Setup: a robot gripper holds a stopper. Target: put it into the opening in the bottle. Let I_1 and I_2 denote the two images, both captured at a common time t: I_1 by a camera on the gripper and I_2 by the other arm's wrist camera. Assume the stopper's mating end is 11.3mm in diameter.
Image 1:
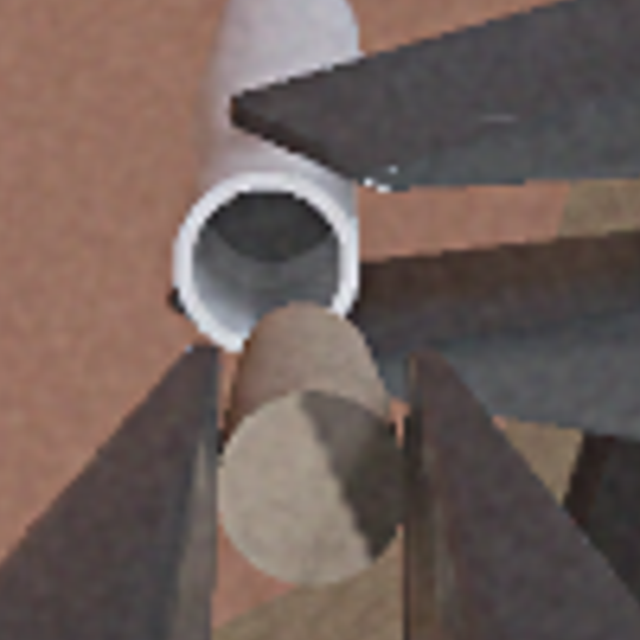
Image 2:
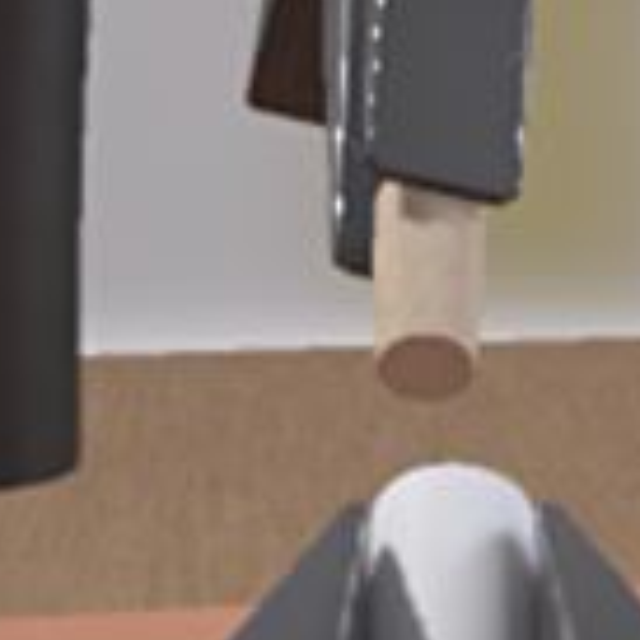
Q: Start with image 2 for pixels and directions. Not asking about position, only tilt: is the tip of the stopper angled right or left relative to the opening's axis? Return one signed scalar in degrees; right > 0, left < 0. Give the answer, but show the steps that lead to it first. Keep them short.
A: Tip at (425, 368)
20 mm back along its center line: (429, 230)
If it were straight, that would be at (428, 234)
The difference has a component of 1.4 px right
At about 9.34 px/mm, that's 1.4 / 9.34 = 0.1 mm
Its tail end leans asin(0.1 / 20) = 0° that way
So: 0
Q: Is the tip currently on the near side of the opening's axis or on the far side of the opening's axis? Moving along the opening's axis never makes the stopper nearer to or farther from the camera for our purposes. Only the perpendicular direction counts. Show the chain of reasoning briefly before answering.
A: Image 2: tip at (425, 368), opening at (452, 521)
Image 1: tip at (303, 370), opening at (267, 264)
Let g be the gap along the axis, d the offset away from image 2's camera, and s the offset to the right in image 2
s ≈ -2.6 mm
In image 2 it looks 14.2 mm out along the axis: 0.76 g - 0.65 d - 0.01 s = 14.2
In image 1 it looks 3.3 mm across the axis (right is positive): -0.98 d + 0.22 s = 3.3
Solving: g = 15.3 mm, d = -4.0 mm
So: near side
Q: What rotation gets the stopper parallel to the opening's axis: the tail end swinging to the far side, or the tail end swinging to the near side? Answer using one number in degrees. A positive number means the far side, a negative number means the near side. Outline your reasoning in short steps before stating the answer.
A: Tip at (425, 368)
20 mm back along its center line: (429, 230)
If it were straight, that would be at (428, 234)
The difference has a component of 4.2 px to the near side
At about 7.21 px/mm, that's 4.2 / 7.21 = 0.6 mm
Its tail end leans asin(0.6 / 20) = 2° that way, so its tip points to the far side
So: 2
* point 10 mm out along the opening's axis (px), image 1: (264, 299)
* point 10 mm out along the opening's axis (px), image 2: (452, 438)
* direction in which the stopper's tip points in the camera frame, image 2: [-0.01, 0.56, -0.83]
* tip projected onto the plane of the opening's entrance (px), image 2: (423, 491)
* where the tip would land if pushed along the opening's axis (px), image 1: (304, 311)
